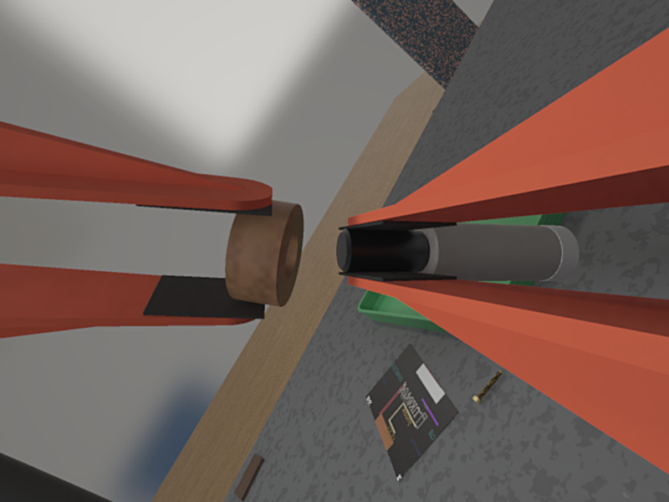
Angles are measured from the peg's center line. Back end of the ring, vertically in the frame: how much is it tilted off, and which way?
8°, up
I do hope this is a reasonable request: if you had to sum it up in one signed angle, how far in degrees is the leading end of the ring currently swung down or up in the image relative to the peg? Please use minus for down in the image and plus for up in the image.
-8°
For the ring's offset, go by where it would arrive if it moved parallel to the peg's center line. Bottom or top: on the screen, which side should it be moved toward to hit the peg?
top
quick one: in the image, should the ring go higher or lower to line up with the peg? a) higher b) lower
a
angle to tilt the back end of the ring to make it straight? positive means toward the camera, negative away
+22°
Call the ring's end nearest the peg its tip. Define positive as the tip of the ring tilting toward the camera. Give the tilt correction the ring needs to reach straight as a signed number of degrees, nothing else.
-22
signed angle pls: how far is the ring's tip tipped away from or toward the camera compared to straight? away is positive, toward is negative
-22°
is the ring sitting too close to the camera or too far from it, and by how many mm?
too close to the camera, 3.3 mm
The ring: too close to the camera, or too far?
Too close
